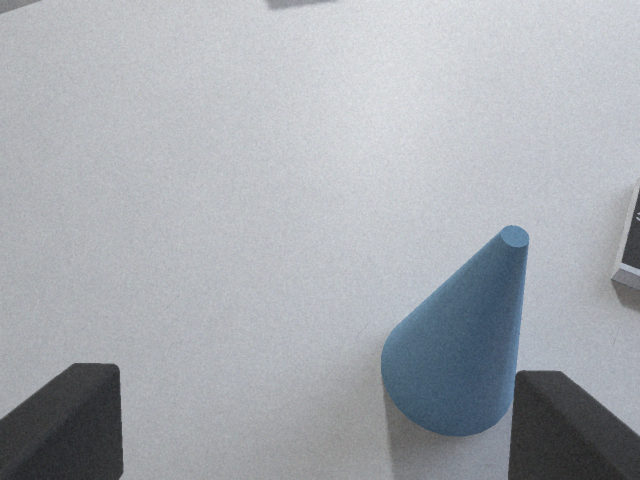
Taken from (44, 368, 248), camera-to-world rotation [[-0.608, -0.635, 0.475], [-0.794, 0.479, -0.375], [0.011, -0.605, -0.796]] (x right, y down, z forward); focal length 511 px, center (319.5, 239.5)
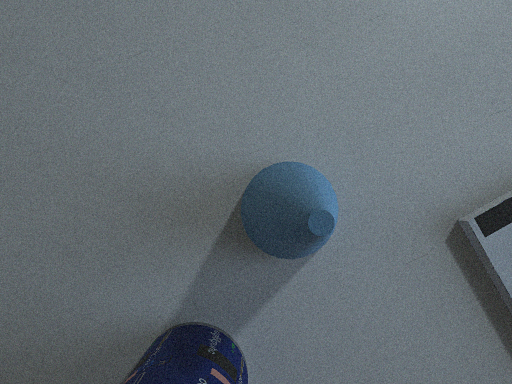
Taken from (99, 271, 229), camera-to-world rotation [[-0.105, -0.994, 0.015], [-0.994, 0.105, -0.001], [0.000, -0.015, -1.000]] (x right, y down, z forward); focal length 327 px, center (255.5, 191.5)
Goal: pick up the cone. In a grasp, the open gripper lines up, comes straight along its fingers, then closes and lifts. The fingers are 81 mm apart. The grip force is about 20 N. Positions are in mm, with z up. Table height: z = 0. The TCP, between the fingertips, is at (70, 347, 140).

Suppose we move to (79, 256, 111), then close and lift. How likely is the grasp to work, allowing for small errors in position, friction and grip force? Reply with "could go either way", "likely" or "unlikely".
unlikely
